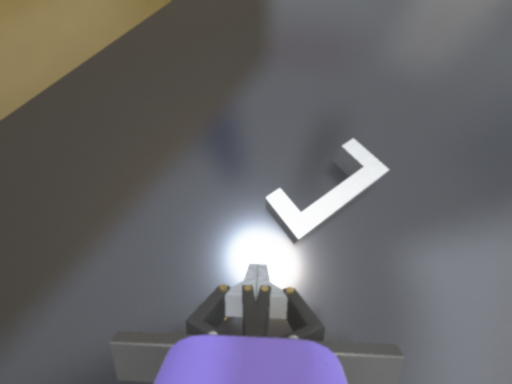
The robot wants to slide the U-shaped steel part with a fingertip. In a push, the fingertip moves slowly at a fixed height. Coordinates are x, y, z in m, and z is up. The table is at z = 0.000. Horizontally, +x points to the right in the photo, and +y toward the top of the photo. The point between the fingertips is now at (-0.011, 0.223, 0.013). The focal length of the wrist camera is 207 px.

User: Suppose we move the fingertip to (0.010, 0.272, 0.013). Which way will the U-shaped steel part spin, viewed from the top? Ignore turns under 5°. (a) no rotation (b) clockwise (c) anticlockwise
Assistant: b
